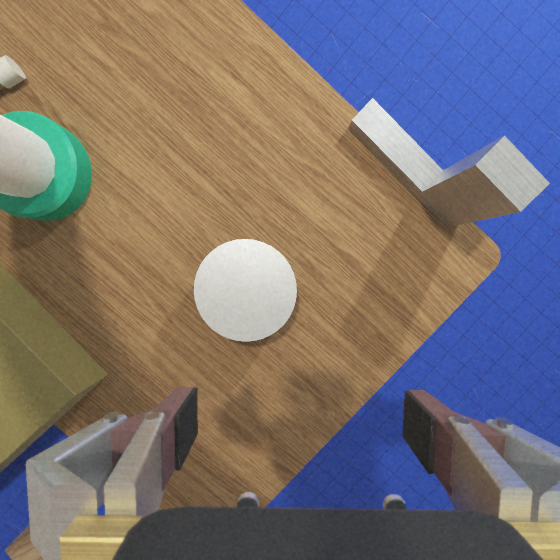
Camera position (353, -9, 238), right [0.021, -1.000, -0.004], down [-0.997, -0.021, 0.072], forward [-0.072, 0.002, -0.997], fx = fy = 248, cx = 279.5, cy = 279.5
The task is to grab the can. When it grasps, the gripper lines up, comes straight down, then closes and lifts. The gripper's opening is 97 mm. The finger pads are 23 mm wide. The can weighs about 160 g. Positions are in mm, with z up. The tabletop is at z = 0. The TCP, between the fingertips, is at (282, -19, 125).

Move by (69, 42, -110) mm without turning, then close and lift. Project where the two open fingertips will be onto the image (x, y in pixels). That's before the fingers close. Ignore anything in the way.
(191, 262) and (299, 263)

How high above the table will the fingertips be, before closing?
15 mm

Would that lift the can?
Yes

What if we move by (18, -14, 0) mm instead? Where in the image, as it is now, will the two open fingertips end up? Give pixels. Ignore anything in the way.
(228, 374) and (436, 377)

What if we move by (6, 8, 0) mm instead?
(181, 398) and (386, 401)

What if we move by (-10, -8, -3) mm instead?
(217, 426) and (415, 429)
